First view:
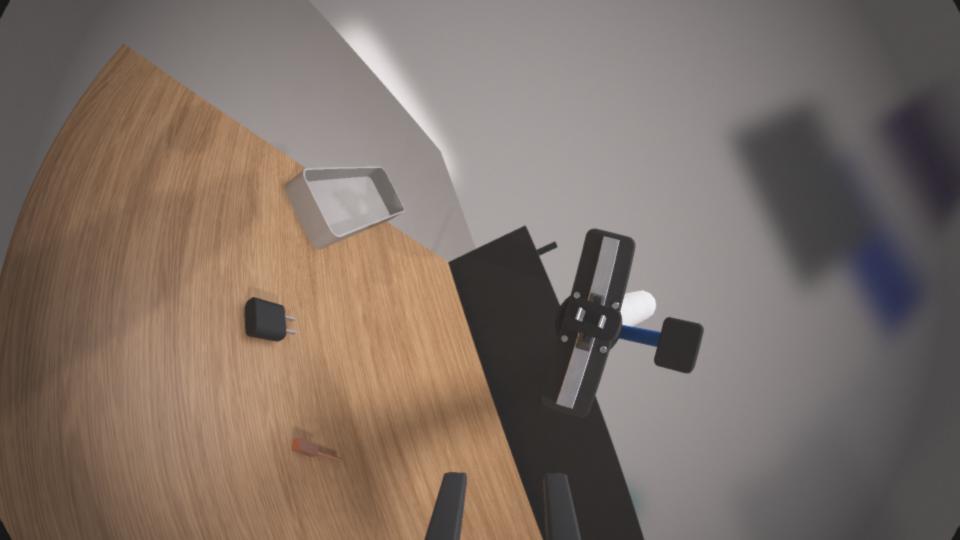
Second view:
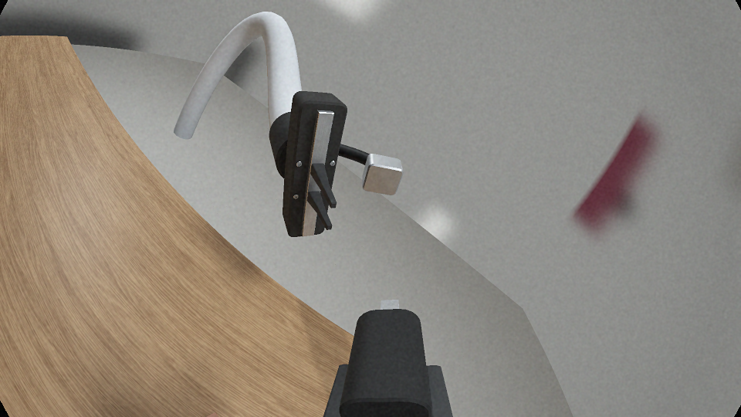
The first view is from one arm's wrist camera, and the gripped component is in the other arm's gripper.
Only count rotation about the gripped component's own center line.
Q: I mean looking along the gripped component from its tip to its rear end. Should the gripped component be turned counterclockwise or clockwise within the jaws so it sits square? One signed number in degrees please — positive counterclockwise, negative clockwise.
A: 3
